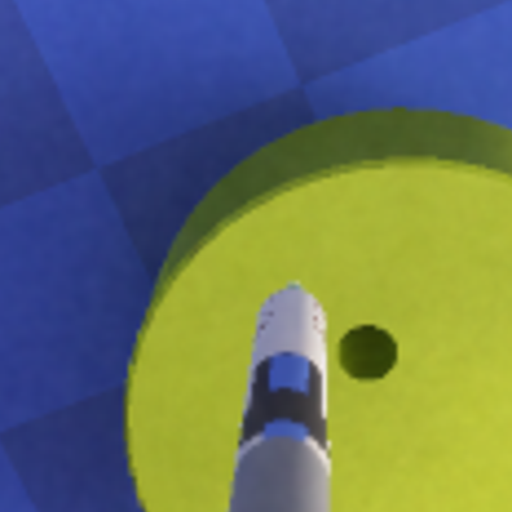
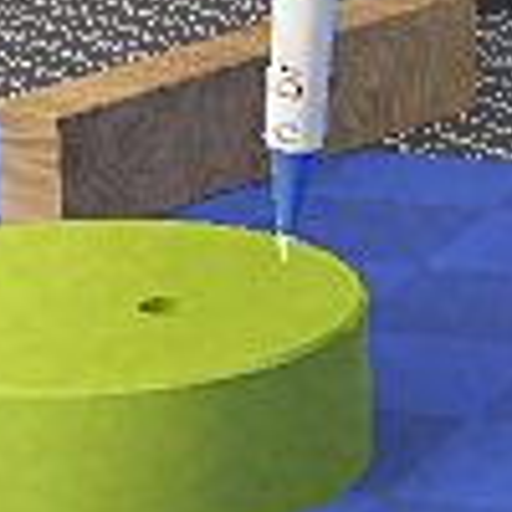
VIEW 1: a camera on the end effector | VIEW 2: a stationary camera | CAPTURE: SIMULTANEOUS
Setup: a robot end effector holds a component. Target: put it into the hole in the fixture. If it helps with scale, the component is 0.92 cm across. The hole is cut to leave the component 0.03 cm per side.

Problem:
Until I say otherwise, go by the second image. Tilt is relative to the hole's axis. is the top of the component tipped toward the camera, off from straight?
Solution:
yes

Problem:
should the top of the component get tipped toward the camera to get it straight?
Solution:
no

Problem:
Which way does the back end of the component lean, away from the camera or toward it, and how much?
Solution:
Toward the camera, 9 degrees.

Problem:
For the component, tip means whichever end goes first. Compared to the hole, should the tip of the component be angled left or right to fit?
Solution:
Right.

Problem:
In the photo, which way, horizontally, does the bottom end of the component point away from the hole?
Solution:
Left

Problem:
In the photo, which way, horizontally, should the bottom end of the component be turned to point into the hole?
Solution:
Right

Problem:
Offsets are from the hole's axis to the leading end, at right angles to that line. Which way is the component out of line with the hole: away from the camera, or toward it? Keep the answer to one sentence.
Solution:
It is out of line toward the camera.

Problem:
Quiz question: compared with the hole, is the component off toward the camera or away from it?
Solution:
Toward it

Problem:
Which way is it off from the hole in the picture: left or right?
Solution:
Right
